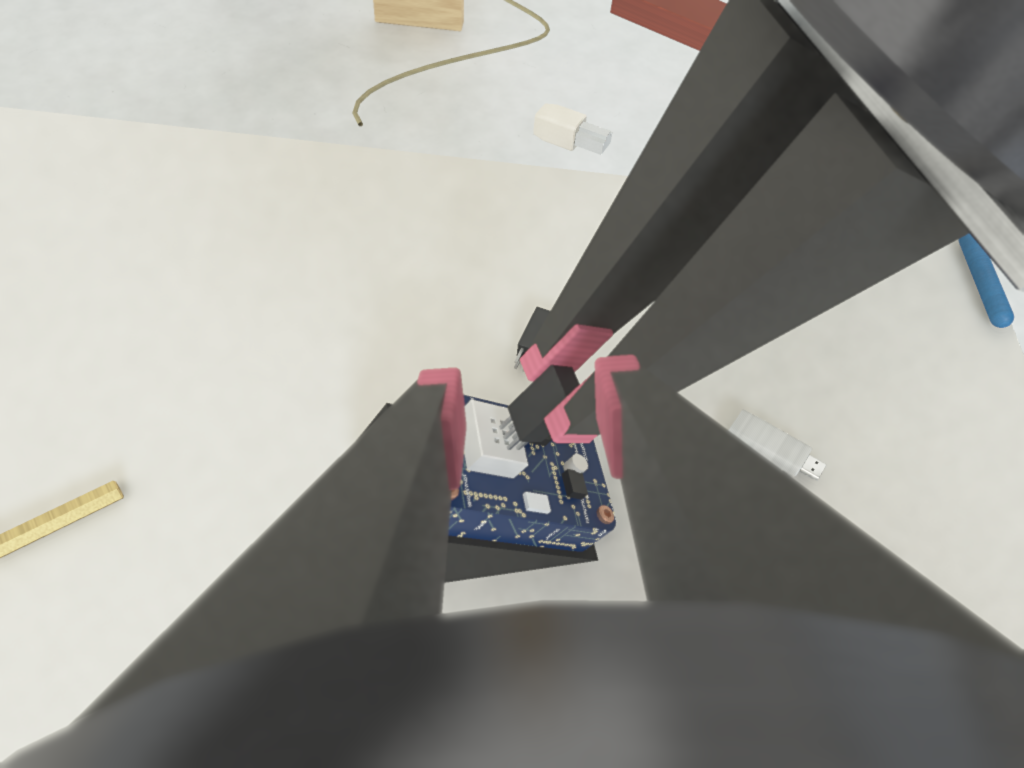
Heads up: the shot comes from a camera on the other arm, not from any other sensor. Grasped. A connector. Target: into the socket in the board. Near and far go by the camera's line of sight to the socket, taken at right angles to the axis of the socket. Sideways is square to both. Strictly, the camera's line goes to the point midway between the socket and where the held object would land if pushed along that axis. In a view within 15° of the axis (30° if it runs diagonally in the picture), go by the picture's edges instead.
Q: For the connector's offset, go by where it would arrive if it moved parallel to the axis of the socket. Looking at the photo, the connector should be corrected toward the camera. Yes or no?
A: No
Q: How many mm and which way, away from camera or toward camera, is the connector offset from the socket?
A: 3 mm toward the camera.
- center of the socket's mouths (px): (500, 431)
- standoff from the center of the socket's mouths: 0.004 m
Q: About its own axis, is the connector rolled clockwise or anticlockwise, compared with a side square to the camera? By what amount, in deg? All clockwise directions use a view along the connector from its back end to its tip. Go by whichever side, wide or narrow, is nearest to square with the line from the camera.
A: clockwise, 32°
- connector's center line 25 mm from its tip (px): (560, 390)
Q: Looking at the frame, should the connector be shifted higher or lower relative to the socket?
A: Higher
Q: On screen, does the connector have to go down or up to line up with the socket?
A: Up
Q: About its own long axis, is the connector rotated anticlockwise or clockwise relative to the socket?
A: anticlockwise
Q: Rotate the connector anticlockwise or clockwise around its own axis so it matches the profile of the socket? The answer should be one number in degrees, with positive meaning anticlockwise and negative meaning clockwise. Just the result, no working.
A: -11
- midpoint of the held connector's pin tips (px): (509, 438)
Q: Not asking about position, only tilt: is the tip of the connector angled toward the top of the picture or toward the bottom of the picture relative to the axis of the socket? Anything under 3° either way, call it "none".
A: none
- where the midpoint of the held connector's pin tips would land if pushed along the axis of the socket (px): (502, 444)
